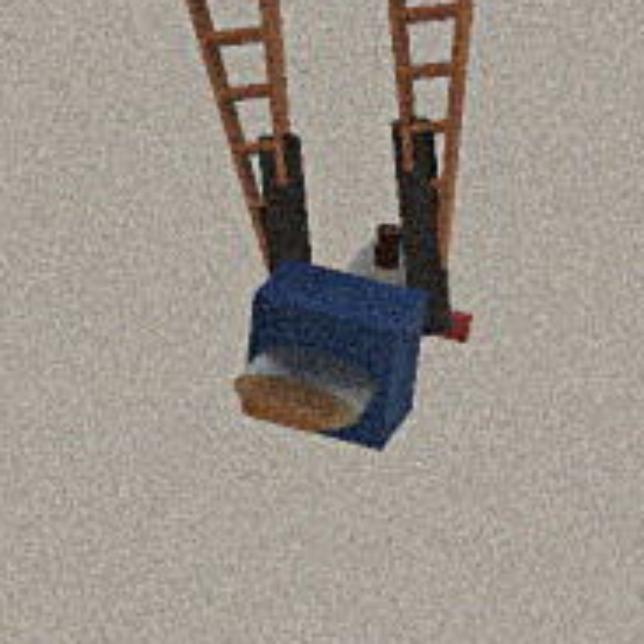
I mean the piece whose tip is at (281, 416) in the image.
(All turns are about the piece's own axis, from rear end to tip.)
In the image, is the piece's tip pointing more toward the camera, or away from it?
Toward

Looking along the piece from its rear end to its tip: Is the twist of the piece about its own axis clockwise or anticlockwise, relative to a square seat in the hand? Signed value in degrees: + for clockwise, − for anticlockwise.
-17
